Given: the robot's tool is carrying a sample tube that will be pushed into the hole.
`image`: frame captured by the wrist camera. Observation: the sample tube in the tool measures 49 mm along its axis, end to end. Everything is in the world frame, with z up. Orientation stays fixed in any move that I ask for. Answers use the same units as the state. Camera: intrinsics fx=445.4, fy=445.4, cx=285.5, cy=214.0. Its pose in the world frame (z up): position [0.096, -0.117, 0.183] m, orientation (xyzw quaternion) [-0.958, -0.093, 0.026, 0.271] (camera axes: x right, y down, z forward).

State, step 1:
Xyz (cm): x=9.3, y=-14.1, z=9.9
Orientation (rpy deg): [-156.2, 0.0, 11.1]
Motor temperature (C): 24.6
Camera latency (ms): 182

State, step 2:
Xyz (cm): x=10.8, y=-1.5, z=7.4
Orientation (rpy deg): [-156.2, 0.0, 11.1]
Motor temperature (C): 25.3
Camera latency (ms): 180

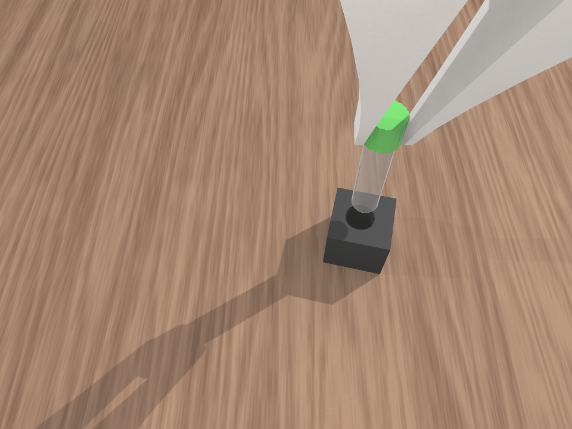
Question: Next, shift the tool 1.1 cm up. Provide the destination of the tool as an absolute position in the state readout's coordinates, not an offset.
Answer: x=10.8, y=-1.5, z=8.5

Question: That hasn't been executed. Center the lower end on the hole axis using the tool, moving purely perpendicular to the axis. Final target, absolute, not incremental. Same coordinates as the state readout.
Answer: x=10.8, y=-1.5, z=7.4
